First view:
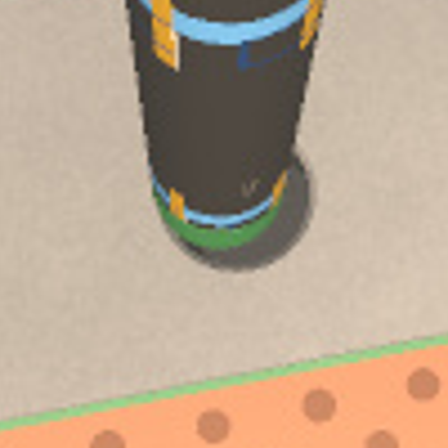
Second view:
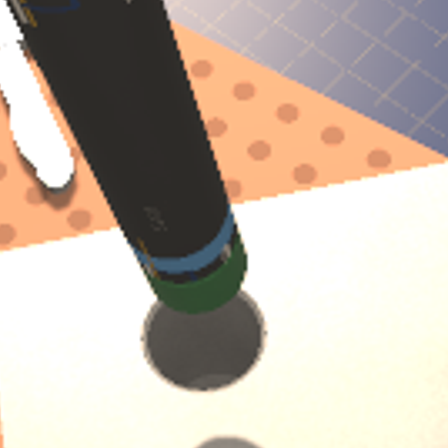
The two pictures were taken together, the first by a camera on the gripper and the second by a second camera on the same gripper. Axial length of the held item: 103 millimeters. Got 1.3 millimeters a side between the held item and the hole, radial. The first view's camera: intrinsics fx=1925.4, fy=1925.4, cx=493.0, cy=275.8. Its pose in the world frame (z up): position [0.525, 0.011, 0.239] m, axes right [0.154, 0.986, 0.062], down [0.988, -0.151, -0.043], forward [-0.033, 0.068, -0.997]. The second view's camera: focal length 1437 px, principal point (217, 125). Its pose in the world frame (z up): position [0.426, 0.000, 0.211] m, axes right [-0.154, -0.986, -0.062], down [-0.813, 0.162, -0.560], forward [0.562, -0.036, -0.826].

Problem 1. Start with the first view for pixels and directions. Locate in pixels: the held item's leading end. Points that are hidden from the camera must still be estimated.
(218, 185)

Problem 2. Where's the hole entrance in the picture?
(236, 192)

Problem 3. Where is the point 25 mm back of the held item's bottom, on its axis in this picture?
(220, 124)

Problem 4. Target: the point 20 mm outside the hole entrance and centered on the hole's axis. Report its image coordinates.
(220, 173)

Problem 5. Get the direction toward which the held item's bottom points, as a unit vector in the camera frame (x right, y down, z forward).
[-0.15, 0.15, 0.98]

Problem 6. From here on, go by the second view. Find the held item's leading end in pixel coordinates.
(198, 268)

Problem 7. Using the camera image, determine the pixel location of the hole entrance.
(203, 334)

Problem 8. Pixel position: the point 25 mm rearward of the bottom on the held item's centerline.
(159, 174)

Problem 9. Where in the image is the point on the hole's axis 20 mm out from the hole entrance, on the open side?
(191, 257)

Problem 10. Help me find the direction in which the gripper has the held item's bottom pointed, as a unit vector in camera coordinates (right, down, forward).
[0.15, 0.47, 0.87]

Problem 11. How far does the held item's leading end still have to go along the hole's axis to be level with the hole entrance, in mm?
16.0 mm

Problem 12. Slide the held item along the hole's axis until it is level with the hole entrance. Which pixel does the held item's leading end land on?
(207, 329)

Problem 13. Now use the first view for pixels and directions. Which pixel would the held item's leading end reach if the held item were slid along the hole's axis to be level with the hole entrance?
(231, 200)

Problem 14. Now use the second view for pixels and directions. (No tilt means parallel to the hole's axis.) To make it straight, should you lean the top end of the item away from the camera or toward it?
away

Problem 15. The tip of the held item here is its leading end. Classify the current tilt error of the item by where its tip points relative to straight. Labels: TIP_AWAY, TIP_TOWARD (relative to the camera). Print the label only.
TIP_AWAY

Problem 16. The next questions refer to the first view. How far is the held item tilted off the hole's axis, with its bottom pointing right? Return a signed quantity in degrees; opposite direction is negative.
-4.9

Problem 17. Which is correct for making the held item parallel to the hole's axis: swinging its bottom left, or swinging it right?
right
